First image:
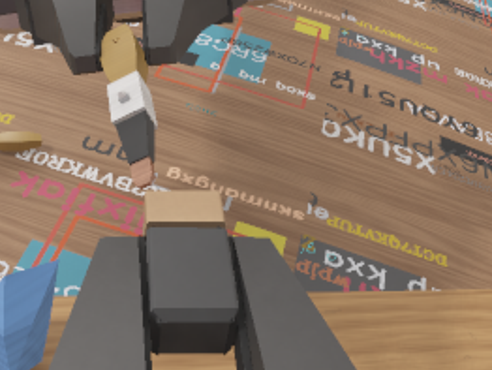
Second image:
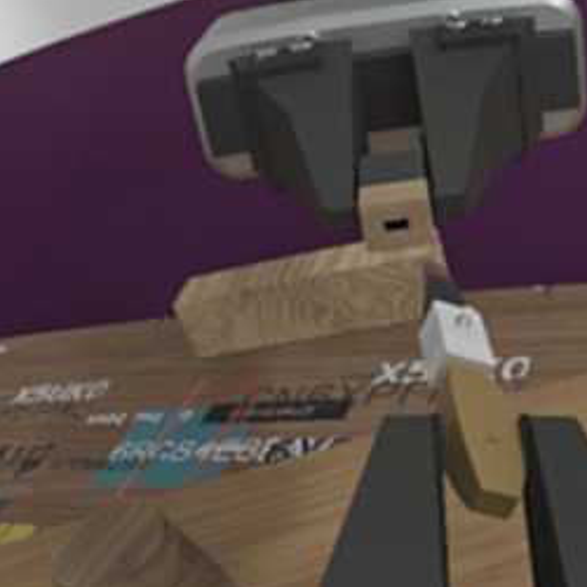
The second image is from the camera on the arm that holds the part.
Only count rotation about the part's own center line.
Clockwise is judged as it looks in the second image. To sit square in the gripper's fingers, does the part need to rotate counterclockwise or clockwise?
counterclockwise
